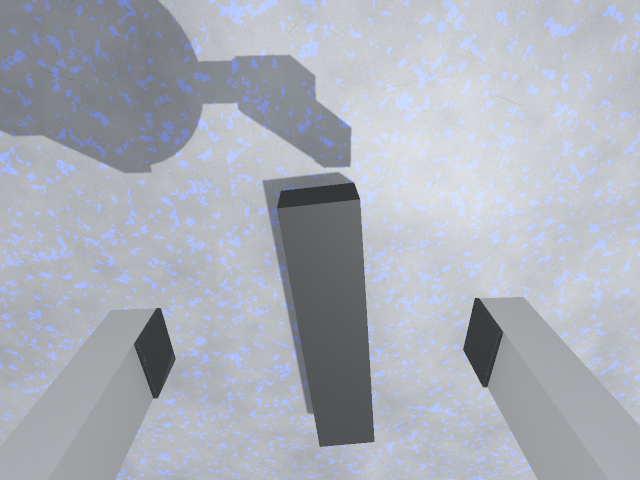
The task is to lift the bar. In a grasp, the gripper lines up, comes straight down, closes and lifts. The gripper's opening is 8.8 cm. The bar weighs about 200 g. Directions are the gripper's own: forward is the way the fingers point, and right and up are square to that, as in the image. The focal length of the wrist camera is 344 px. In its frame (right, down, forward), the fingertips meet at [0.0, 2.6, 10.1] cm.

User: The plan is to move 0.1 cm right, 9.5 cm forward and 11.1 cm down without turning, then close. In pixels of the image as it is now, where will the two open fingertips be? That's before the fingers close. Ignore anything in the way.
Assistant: [257, 360] and [385, 356]

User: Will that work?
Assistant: Yes.

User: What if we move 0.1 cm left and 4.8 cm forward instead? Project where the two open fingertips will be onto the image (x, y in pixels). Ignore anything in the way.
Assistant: [207, 253] and [418, 247]

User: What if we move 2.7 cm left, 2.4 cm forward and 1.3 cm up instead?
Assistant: [104, 257] and [365, 249]
